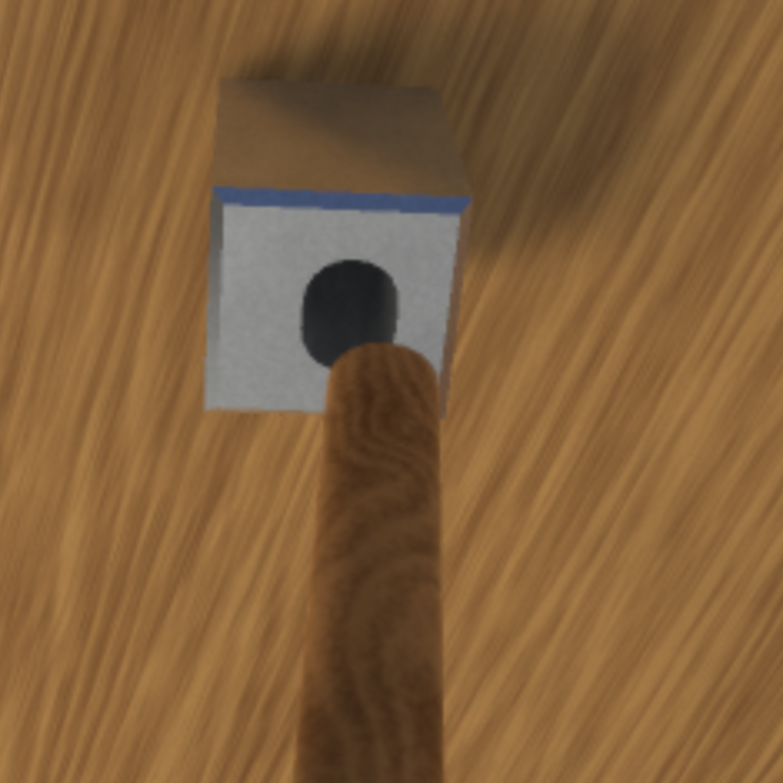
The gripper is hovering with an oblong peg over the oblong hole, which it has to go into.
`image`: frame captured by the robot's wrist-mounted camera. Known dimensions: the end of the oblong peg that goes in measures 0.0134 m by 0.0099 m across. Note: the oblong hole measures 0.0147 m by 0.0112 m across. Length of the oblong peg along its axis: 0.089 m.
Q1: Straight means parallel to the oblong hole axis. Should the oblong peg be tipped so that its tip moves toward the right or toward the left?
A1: Its tip should move toward the left.

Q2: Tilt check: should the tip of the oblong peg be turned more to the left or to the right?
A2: left

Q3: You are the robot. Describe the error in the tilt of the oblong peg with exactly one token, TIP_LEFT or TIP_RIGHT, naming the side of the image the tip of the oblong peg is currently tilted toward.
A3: TIP_RIGHT

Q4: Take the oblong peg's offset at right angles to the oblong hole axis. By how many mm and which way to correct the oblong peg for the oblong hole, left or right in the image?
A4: 2.1 mm left

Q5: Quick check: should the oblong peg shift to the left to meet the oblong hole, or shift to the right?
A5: It should shift to the left.

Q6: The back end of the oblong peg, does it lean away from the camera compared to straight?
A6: Yes

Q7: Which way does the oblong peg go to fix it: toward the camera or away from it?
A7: Away from the camera, 11.7 mm.
